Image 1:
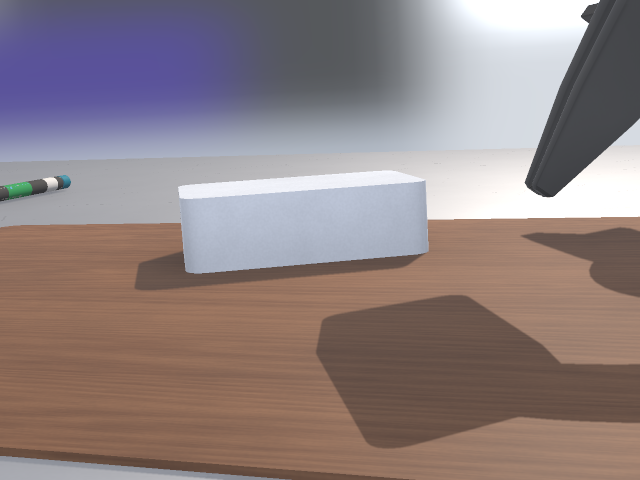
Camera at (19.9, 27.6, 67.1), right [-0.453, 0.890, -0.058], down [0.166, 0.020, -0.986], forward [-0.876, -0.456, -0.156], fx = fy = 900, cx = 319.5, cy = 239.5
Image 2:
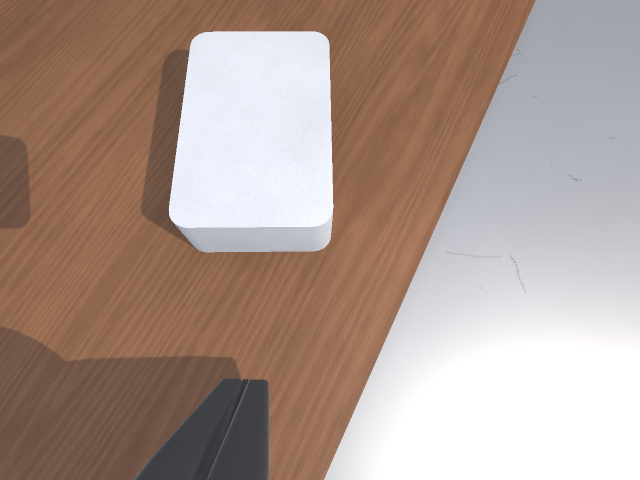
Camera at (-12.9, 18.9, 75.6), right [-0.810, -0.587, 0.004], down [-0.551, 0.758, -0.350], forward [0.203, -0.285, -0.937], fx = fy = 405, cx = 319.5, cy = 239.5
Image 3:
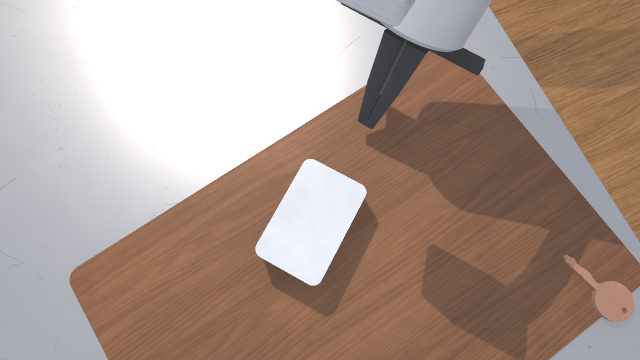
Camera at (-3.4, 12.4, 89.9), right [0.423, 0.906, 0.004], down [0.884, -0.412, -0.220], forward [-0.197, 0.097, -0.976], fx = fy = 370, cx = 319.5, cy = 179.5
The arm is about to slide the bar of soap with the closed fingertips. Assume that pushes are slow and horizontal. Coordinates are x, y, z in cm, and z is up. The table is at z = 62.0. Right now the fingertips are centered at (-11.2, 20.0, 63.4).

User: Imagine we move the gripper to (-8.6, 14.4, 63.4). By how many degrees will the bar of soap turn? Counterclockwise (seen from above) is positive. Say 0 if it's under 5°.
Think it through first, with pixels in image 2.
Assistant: The push goes from (246, 388) to (292, 193).
In image 2, it goes mostly up.
The center of mass is at (260, 139). Projected to the push's height, it's at (259, 135).
The push's line passes right of the center of mass.
Pushing up, right of the center of mass, turns it counterclockwise.
Answer: 6

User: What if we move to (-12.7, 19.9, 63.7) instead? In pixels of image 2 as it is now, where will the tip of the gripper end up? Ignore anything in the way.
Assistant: (288, 418)
